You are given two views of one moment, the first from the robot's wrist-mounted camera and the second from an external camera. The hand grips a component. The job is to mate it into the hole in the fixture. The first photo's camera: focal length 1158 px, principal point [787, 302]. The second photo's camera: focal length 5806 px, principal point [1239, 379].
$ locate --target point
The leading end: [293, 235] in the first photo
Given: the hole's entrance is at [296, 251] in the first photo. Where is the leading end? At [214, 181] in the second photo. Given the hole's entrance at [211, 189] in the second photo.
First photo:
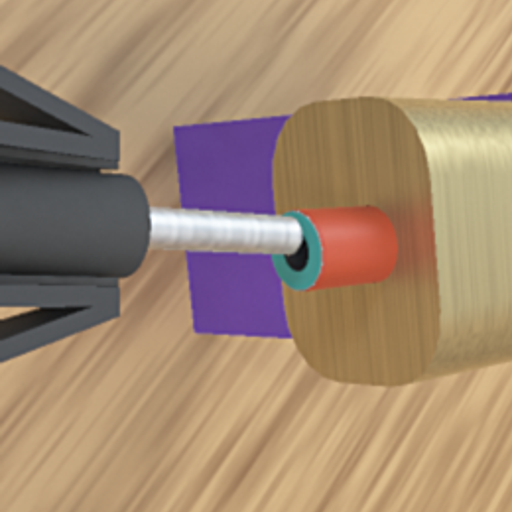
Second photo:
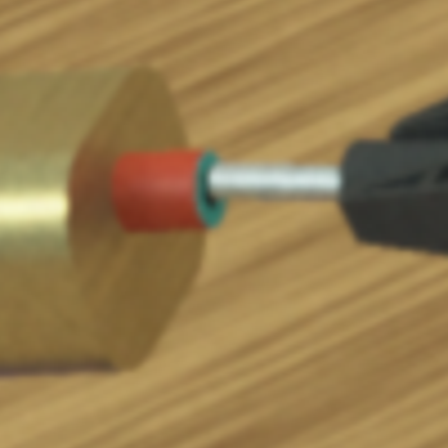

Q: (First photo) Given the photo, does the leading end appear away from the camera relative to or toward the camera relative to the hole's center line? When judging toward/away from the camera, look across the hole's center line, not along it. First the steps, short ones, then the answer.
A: The first photo: leading end at [293, 235], hole at [296, 251]
The second photo: leading end at [214, 181], hole at [211, 189]
Let g be the gap along the axis, d the offset away from the first photo's camera, and s the offset downward in the first photo
s ≈ -1.6 mm
In the first photo it looks 0.0 mm out along the axis: 0.81 g + 0.58 d = 0.0
In the second photo it looks -0.9 mm across the axis (down is positive): 0.84 d - 0.55 s = -0.9
Solving: g = 1.5 mm, d = -2.1 mm
So: toward

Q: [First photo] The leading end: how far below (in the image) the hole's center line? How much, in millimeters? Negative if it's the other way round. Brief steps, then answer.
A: Leading end at [293, 235], hole at [296, 251]
Gap along the axis ≈ 1.5 mm
Pushed straight in, it lands at [306, 234]
Its miss has a component of 15.2 px up in the image
Scale that way ≈ 9.34 px/mm
Offset = 15.2 / 9.34 = 1.6 mm
So: -1.6

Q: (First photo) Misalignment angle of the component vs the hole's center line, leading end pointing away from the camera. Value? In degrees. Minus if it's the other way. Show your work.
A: If it were straight, the component would be seen about 55° from end-on
It's seen about 55° from end-on
Its back end leans 55 - 55 = 0°
So: 0

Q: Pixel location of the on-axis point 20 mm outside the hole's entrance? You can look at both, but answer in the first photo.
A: [108, 268]

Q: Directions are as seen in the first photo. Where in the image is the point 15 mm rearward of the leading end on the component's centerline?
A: [153, 228]

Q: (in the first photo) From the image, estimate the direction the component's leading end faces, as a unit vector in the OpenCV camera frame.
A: [0.52, 0.00, 0.85]

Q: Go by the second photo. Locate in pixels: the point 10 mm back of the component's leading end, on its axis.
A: [294, 182]

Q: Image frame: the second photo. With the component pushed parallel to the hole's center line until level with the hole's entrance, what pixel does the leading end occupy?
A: [201, 182]

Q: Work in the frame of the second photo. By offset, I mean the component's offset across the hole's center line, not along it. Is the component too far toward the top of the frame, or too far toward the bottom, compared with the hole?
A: Too far toward the top
